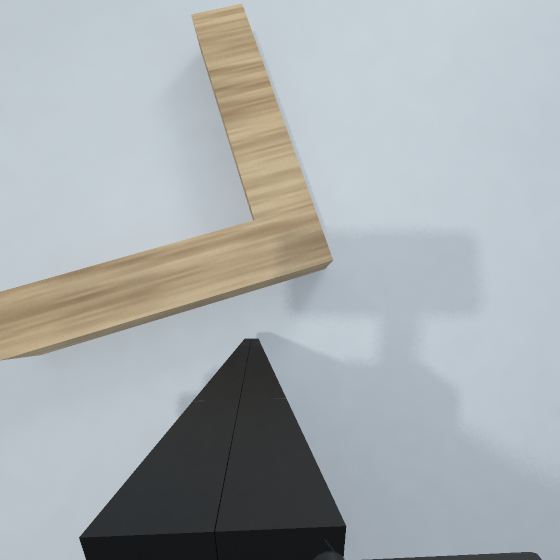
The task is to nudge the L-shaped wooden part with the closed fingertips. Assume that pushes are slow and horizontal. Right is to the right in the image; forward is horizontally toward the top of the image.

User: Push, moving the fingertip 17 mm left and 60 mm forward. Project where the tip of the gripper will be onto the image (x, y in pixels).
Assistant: (220, 225)

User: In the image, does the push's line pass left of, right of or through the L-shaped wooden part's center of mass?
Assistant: Through it

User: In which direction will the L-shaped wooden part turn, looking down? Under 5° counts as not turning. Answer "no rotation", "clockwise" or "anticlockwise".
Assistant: no rotation
